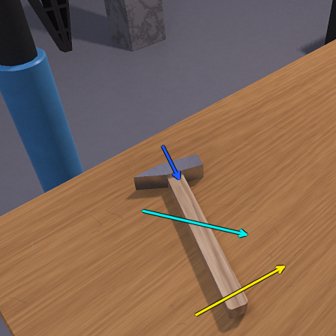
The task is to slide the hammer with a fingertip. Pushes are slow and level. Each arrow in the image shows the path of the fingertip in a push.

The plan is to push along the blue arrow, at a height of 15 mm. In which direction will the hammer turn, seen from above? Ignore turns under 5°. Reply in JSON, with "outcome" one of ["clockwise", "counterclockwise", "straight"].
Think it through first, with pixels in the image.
The push goes from (162, 146) to (178, 178).
In the image, it goes mostly down.
The center of mass is at (177, 179).
The push's line passes through the center of mass.
Pushing down, through the center of mass, slides it with almost no turn.
Answer: {"outcome": "straight"}
